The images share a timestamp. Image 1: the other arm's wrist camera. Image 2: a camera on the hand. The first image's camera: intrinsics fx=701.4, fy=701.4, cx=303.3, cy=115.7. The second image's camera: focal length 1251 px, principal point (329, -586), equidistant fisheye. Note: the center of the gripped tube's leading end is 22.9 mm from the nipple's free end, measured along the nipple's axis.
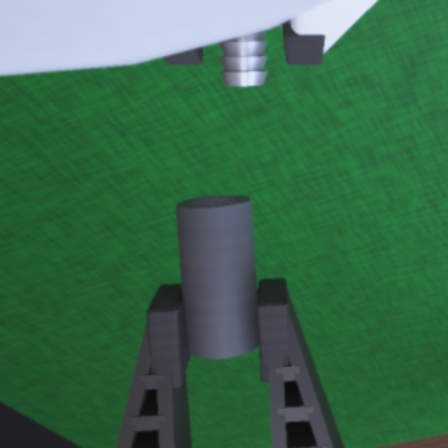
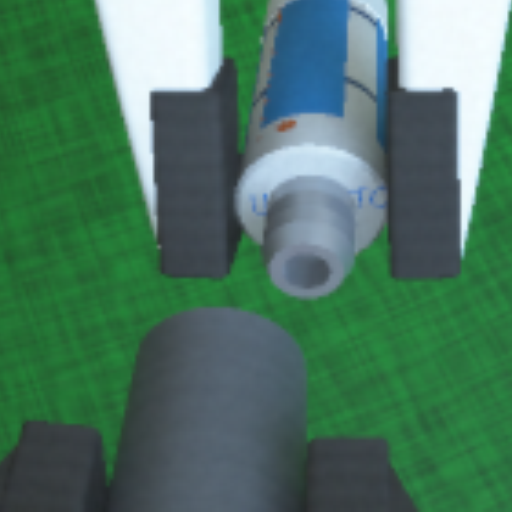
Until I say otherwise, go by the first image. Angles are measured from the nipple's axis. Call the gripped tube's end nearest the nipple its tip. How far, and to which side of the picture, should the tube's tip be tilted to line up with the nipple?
3° to the right
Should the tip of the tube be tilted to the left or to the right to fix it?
The tip should be tilted to the right.
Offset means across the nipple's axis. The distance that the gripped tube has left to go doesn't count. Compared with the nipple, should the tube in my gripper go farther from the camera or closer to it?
It should go farther from the camera.
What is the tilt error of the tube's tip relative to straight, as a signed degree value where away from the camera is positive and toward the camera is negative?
+5°
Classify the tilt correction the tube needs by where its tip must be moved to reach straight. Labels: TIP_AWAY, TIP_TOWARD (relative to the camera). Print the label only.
TIP_TOWARD
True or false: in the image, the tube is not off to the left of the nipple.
False
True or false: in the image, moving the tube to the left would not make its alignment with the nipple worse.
False
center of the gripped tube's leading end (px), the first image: (213, 200)
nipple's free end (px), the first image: (243, 84)
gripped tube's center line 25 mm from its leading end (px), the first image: (222, 323)
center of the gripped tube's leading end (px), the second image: (221, 367)
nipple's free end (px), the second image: (306, 271)
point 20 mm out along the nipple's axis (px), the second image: (295, 394)
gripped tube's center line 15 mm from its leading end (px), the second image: (210, 474)
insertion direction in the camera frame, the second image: [0.03, 0.00, 1.00]
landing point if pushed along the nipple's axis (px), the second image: (244, 226)
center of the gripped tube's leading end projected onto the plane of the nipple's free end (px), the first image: (210, 86)
